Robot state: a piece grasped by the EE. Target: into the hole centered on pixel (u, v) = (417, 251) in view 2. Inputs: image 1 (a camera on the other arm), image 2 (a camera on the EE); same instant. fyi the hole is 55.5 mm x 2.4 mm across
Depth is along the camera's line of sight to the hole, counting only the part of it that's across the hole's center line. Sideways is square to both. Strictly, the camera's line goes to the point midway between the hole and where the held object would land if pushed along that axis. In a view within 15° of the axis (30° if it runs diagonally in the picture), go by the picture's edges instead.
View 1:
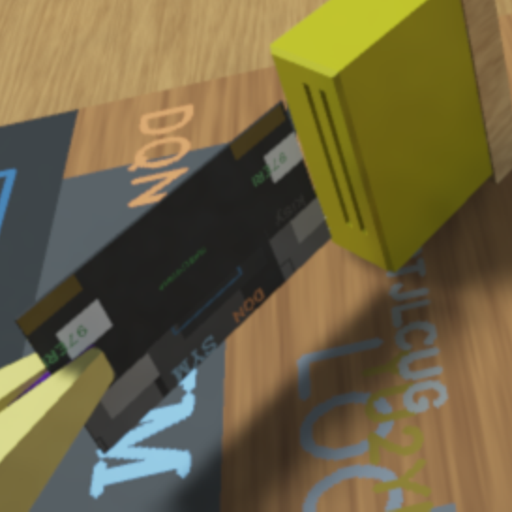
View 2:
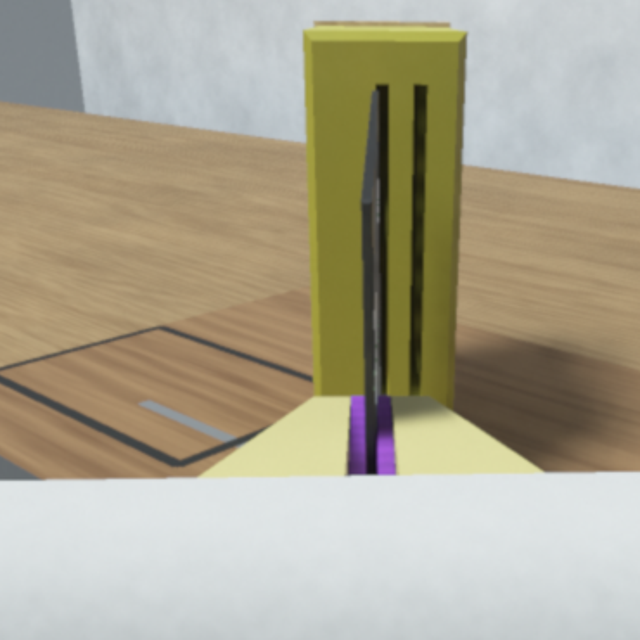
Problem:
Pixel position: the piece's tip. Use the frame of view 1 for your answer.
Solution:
[308, 172]
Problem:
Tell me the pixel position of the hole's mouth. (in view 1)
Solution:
[343, 165]
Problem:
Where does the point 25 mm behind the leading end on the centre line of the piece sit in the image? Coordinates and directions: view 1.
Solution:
[244, 228]
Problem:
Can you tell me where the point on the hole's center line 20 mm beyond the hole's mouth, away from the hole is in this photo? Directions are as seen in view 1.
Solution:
[295, 209]
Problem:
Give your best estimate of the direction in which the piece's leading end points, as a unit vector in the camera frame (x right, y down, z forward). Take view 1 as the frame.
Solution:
[0.62, -0.56, 0.55]
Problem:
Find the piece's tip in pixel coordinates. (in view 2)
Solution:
[376, 260]
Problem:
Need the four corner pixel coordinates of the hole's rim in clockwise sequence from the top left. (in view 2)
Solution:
[413, 84], [427, 84], [421, 396], [408, 396]
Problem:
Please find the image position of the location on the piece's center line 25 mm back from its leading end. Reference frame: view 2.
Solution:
[375, 303]
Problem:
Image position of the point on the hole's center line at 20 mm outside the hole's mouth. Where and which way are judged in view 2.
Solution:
[423, 280]
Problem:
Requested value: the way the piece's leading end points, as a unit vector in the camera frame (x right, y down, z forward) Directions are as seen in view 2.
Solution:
[-0.01, -0.45, 0.89]
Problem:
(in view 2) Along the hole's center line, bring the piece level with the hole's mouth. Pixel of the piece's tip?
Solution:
[376, 250]
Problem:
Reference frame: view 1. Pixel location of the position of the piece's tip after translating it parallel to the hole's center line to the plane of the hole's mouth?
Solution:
[325, 156]
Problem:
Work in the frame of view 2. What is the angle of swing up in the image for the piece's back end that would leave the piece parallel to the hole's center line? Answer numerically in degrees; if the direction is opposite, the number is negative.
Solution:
1
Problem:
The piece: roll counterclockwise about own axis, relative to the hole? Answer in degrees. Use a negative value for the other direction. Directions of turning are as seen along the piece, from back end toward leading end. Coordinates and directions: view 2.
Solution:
1
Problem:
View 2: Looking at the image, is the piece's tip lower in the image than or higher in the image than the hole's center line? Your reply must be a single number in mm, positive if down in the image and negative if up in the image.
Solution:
0
